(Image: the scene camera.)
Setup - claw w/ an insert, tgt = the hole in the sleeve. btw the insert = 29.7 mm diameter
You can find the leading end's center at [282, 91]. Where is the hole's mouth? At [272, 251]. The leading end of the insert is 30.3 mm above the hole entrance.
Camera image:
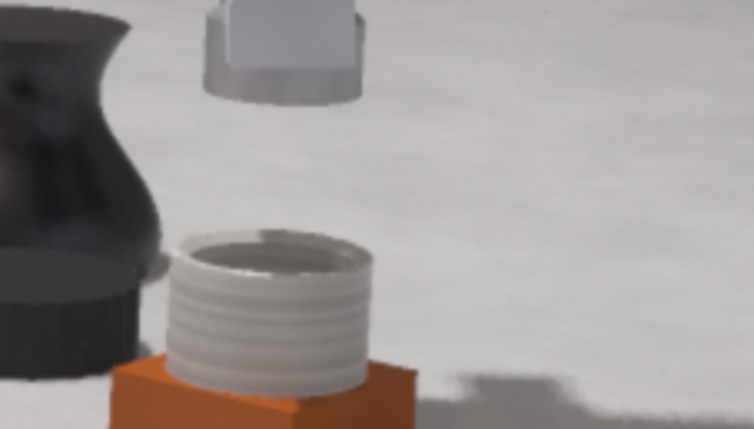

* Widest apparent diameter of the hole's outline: 165 px
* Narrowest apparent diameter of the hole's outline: 38 px
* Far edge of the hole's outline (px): [273, 232]
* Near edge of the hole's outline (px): [271, 270]
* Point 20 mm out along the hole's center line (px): [278, 145]
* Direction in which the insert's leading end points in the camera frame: [-0.05, 0.99, 0.10]
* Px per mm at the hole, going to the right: 5.4
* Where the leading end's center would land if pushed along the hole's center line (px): [273, 251]
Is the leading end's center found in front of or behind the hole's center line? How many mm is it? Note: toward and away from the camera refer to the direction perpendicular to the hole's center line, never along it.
Can't tell exactly from this view: probably between 8.0 mm in front and 4.0 mm behind. I'd look again from closer, or from another side.
